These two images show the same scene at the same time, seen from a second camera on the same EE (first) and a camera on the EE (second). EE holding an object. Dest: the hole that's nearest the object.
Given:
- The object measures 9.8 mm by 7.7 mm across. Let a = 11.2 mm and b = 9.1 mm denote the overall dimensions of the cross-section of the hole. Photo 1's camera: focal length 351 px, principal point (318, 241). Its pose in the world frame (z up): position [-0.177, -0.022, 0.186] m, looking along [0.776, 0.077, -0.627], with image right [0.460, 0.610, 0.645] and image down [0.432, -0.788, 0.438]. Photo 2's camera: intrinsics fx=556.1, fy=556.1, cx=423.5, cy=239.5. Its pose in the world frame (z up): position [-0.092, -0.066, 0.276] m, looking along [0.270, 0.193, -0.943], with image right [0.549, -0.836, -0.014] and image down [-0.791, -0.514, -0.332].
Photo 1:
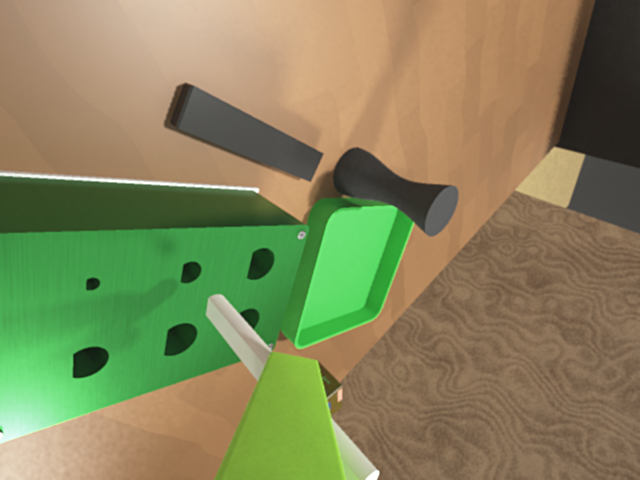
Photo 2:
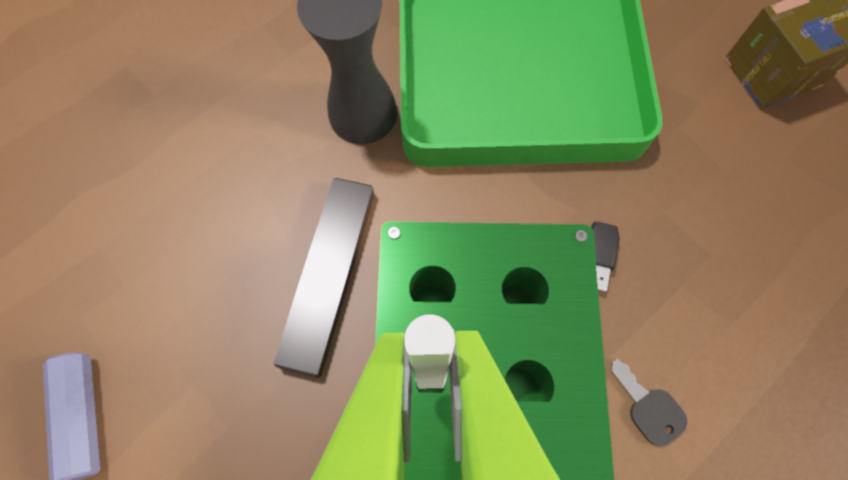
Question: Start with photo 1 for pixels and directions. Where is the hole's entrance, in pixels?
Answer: (189, 272)
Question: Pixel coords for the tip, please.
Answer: (213, 304)
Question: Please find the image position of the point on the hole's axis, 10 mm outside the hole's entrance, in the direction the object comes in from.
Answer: (199, 284)
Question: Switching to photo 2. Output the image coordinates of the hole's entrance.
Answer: (430, 383)
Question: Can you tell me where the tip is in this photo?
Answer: (430, 379)
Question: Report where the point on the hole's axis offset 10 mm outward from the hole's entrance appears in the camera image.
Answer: (430, 380)
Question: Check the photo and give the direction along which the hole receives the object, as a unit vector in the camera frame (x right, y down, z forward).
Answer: [0.01, 0.33, 0.94]
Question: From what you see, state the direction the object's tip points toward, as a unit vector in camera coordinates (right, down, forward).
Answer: [0.01, 0.33, 0.94]
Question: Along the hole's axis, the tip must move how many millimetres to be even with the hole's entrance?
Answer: 25.7 mm
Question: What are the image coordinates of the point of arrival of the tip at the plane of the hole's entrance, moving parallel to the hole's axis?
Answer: (430, 385)
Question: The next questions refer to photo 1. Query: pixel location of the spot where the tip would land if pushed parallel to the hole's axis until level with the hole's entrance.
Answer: (187, 272)
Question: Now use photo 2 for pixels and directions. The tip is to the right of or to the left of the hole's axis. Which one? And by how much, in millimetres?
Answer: 0.0 mm
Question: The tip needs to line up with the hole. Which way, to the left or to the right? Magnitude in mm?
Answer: 0.0 mm
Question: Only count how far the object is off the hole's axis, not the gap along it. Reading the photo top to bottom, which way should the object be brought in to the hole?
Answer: Toward the top
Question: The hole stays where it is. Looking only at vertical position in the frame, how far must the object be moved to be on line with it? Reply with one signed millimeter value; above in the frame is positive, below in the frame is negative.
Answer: +1.0 mm
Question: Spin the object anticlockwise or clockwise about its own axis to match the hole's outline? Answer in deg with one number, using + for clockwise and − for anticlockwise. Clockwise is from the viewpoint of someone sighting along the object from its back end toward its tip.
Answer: 2
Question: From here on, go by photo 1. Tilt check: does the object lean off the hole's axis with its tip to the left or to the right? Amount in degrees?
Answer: 0°
